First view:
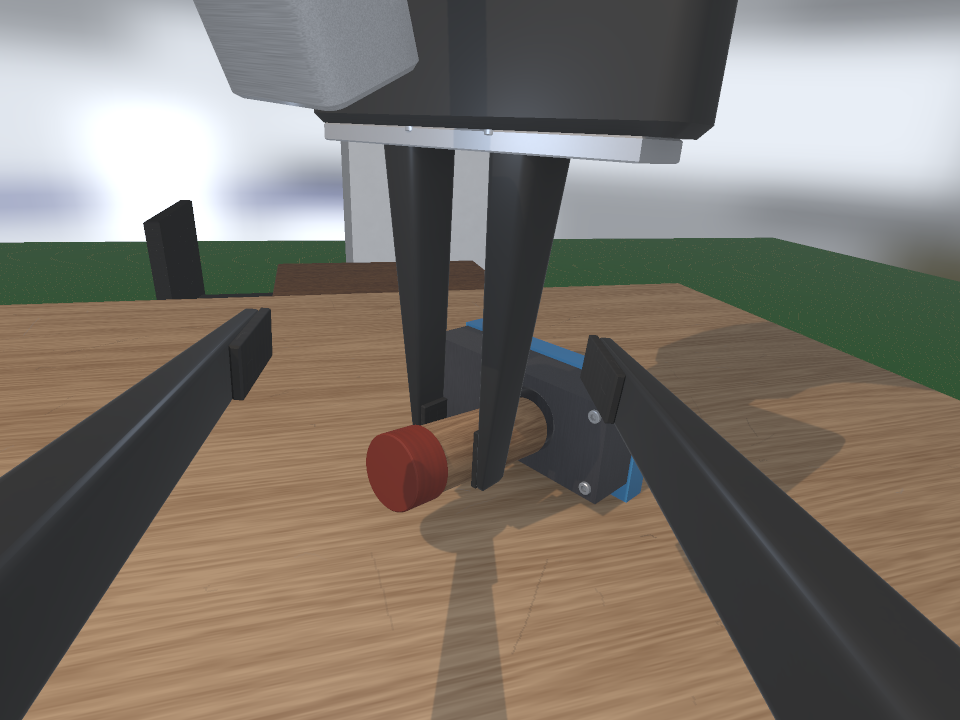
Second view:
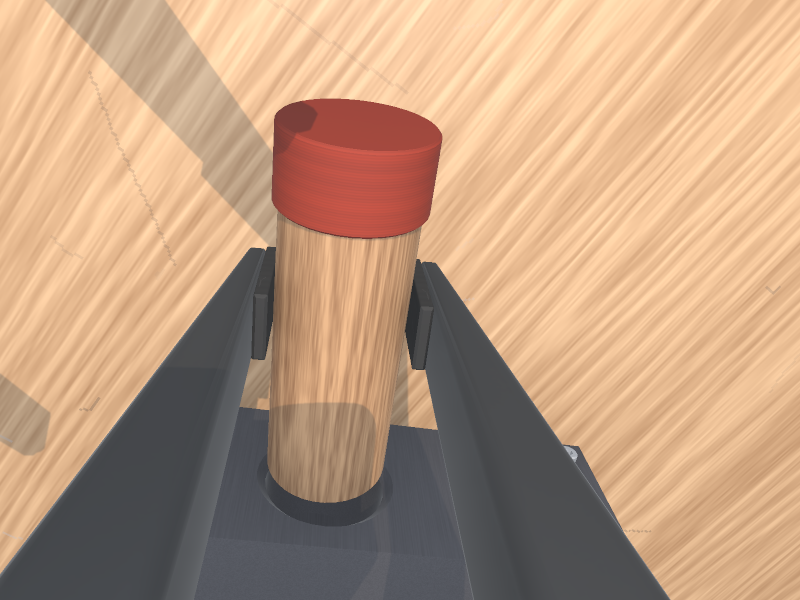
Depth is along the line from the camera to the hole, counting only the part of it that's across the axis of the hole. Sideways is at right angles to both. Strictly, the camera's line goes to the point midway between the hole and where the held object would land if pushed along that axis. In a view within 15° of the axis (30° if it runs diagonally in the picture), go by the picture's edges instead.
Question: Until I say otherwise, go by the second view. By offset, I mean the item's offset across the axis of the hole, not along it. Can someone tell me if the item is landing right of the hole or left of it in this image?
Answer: It's landing left of it.
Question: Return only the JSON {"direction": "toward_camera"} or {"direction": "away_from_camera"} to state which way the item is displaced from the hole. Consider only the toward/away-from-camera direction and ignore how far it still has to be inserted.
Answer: {"direction": "away_from_camera"}
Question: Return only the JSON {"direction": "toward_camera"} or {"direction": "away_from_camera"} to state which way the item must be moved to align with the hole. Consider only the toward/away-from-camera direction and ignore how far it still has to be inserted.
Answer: {"direction": "toward_camera"}
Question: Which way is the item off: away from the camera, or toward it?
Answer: away
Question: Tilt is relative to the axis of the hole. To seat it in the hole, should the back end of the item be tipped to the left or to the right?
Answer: right
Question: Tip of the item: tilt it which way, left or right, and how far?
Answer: 3.3° to the left
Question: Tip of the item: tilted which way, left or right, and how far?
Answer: 3.3° to the right
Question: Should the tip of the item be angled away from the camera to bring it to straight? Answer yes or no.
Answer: no
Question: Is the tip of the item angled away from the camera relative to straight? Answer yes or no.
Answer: yes
